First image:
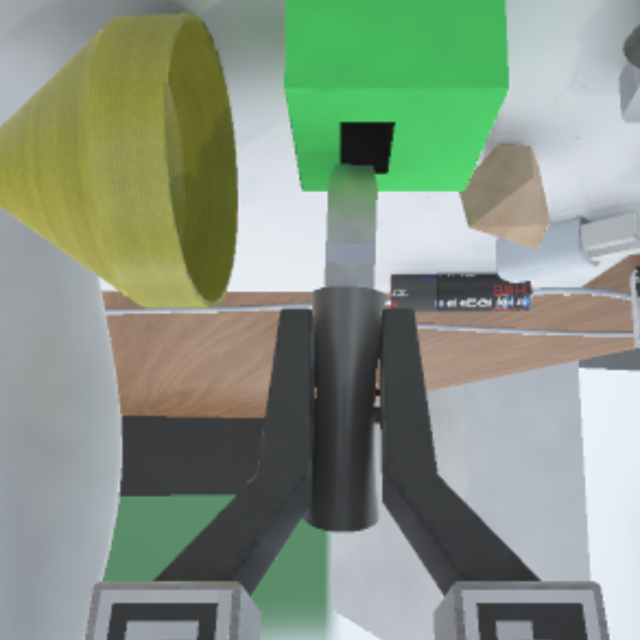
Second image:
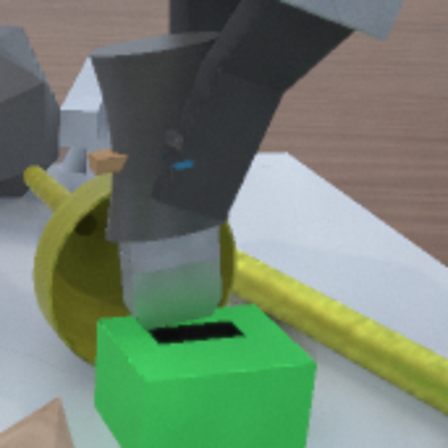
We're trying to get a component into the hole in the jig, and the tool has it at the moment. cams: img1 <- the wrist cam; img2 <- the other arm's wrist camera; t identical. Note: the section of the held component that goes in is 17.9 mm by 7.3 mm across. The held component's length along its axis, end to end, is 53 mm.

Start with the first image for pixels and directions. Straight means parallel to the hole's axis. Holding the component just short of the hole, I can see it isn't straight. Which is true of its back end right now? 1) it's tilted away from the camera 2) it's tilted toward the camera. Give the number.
1
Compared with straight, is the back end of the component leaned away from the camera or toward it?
Away from the camera
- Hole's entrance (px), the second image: (195, 332)
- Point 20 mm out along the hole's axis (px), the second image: (203, 237)
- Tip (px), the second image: (173, 318)
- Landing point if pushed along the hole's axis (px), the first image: (353, 161)
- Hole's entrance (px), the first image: (365, 150)
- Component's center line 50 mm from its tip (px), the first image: (341, 492)
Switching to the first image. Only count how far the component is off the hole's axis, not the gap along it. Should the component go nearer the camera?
Yes
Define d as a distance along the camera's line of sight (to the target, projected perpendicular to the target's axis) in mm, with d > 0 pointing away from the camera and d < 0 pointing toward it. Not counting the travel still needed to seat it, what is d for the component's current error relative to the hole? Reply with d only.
4
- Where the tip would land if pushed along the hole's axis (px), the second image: (172, 330)
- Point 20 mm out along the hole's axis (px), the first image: (366, 275)
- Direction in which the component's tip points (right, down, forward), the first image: [0.04, -1.00, 0.05]
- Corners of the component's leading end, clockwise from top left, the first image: (334, 164), (372, 165), (370, 189), (336, 188)
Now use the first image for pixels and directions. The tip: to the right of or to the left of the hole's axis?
Left
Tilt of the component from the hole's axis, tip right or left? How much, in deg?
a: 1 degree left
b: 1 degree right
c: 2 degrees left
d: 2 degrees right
d
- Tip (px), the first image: (353, 177)
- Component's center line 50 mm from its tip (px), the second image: (157, 63)
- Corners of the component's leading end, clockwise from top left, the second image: (136, 320), (201, 306), (211, 316), (145, 330)
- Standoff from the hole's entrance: 3 mm
